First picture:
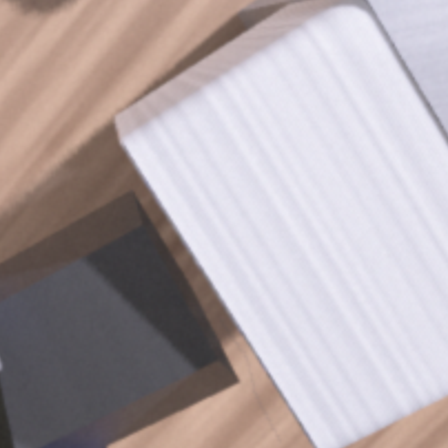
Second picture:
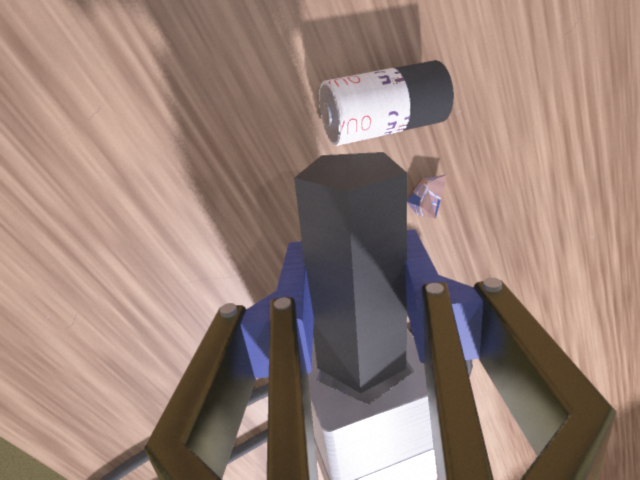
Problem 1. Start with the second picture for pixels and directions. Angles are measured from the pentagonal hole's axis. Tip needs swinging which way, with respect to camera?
Away from the camera.

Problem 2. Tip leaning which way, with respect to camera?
Toward the camera.

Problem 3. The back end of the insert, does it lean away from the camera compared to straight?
Yes

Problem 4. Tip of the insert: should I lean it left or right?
Right.

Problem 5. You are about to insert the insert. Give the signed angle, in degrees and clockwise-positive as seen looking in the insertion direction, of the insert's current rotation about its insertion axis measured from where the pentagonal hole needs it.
+6°

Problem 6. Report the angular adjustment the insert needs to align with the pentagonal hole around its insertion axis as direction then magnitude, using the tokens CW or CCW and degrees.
CCW 6
